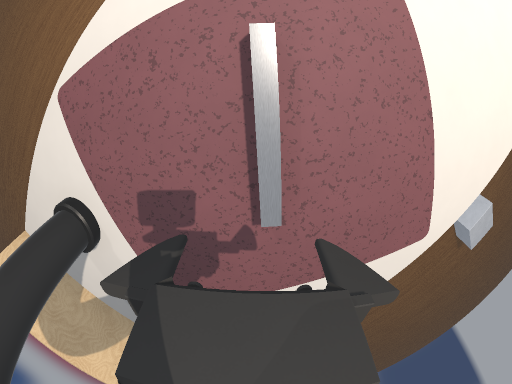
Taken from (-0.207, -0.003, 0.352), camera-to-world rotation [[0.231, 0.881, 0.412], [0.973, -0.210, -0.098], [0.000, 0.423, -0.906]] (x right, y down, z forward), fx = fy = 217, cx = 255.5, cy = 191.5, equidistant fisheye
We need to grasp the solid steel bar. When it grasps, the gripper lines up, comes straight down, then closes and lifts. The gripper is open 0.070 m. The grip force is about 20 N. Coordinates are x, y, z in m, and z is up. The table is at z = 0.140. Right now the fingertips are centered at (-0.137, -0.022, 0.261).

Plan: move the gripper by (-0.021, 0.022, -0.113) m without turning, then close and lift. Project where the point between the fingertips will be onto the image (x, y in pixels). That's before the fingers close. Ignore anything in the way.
(270, 145)

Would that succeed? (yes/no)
yes

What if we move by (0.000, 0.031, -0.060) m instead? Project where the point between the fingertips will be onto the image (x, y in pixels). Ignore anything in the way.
(291, 185)

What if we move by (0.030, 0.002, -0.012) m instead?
(265, 264)

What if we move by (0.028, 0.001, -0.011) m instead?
(263, 262)

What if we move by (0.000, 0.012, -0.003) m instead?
(272, 233)

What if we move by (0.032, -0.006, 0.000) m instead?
(253, 281)

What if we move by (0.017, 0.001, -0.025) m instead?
(259, 237)

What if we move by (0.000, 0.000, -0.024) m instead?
(251, 218)

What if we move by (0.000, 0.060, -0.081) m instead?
(320, 168)
